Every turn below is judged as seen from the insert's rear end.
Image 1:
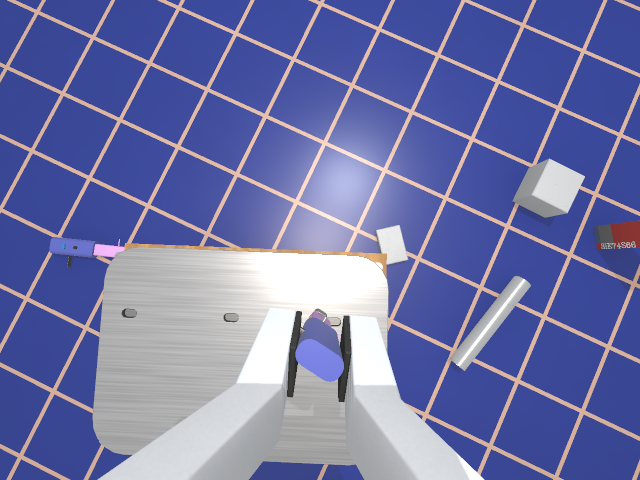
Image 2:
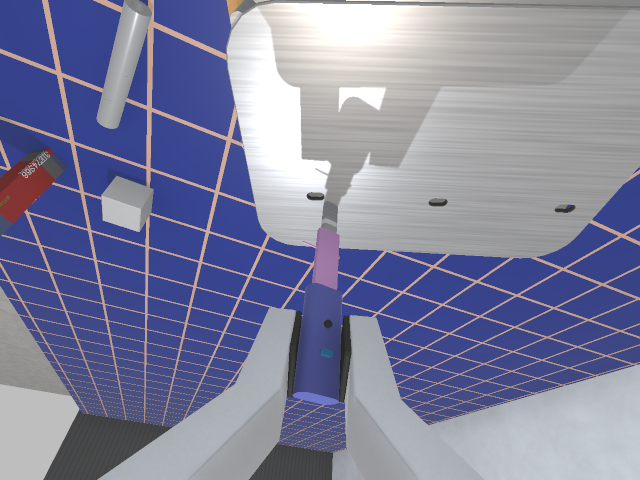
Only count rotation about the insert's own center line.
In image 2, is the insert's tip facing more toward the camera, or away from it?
away
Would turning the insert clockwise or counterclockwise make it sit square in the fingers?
counterclockwise
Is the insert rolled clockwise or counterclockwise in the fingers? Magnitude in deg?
27° clockwise
